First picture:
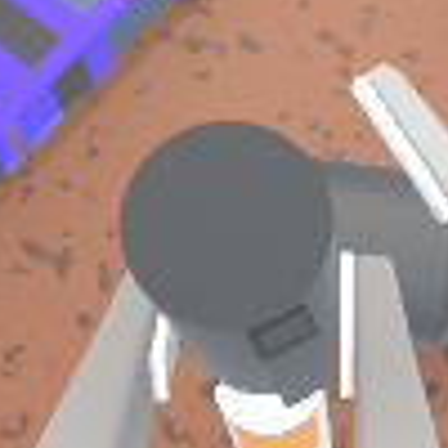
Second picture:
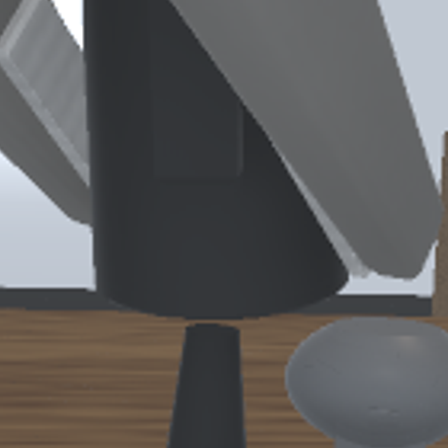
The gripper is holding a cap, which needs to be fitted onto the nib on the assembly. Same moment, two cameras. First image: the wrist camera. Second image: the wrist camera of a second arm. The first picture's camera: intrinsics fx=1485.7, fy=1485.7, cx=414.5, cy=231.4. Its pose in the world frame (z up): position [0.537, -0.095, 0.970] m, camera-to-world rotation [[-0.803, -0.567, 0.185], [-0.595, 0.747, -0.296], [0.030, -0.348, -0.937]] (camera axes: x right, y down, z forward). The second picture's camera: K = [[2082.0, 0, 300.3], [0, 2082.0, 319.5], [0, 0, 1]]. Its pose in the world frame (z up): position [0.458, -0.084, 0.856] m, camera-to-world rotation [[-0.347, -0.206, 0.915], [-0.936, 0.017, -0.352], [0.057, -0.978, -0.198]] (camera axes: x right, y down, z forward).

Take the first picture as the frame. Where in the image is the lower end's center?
(265, 318)

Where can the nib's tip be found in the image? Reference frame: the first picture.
(252, 313)

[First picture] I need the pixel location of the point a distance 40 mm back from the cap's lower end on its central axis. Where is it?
(227, 225)

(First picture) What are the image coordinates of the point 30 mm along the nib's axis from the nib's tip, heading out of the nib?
(224, 201)

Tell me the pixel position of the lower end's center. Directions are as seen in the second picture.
(222, 282)

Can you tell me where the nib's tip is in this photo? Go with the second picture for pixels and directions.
(212, 329)

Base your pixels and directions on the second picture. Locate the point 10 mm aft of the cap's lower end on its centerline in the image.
(217, 112)

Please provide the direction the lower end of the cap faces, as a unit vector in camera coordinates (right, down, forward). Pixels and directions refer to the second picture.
[0.01, 0.95, 0.31]

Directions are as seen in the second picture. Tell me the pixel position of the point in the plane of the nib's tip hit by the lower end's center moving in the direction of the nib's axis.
(219, 336)

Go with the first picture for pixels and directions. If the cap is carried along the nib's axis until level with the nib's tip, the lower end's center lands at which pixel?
(267, 328)

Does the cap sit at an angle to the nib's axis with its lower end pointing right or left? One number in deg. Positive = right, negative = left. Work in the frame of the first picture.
2

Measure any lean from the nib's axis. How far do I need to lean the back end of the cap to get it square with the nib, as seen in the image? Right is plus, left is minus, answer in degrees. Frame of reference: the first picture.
2°

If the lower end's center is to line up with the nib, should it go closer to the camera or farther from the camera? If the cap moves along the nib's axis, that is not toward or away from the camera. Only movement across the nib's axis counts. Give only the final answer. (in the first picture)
Farther

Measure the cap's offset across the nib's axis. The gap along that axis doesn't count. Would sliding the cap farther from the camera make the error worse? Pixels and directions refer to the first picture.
No

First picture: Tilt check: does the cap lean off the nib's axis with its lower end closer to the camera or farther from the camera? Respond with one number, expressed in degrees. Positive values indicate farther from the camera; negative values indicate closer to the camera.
8

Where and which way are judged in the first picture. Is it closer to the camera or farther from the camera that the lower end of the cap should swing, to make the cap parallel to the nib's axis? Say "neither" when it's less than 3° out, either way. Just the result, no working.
Closer

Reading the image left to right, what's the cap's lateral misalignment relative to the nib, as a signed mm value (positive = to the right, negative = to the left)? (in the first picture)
+1.1 mm

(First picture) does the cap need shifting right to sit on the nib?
no

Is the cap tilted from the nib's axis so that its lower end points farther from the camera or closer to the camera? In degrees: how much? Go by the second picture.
Farther, 7°

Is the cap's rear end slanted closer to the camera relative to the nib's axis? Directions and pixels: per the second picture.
Yes
